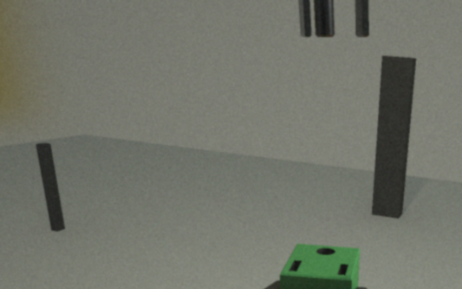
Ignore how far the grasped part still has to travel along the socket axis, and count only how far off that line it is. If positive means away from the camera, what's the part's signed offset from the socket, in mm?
+2 mm

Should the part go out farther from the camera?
No

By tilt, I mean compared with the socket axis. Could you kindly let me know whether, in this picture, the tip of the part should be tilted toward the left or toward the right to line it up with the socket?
The tip should be tilted toward the left.

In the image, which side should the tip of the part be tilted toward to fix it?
Left

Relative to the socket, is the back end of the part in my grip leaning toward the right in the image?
No

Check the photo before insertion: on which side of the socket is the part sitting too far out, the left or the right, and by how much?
The right, 1 mm

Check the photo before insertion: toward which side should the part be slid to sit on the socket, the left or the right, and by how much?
The left, 1 mm

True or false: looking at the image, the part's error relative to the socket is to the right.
True
